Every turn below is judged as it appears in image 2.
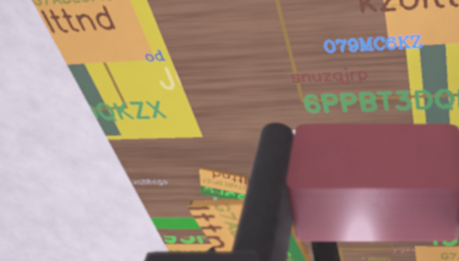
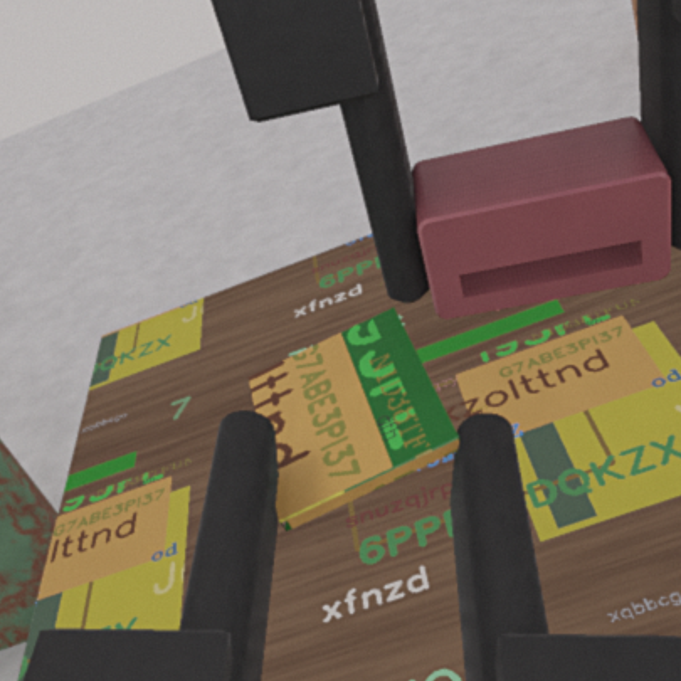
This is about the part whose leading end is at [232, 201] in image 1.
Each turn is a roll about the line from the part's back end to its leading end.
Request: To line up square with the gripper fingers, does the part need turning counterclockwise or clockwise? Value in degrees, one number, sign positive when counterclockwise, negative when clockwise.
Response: -23
